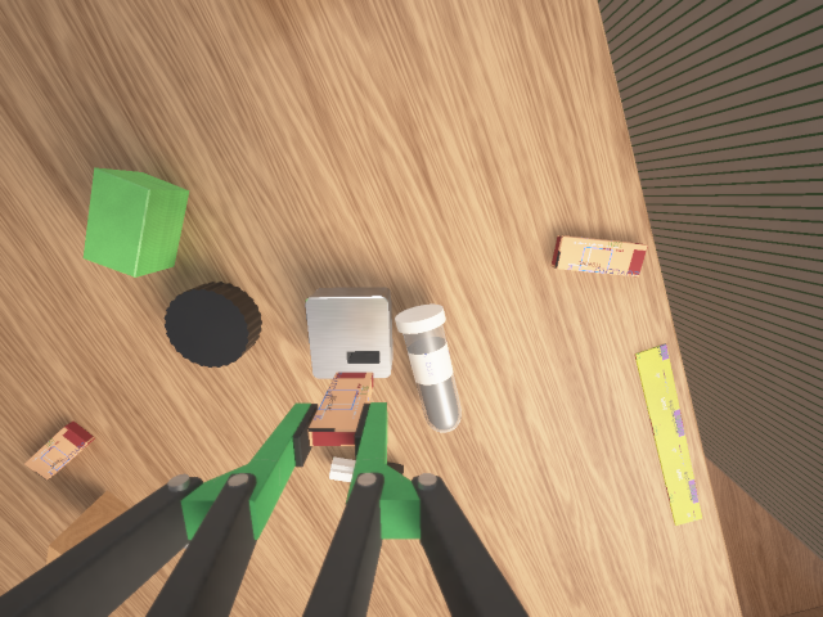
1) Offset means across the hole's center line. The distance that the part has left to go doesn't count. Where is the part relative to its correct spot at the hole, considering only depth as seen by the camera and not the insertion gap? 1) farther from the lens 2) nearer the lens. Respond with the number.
2
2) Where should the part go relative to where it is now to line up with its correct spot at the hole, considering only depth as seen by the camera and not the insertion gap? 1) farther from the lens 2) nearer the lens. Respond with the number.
1
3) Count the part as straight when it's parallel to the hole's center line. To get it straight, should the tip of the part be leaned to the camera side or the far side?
Lean it 2° to the camera side.
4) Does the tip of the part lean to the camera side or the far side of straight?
It leans to the far side, by 2°.
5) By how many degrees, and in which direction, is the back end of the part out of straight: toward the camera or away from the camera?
2°, toward the camera
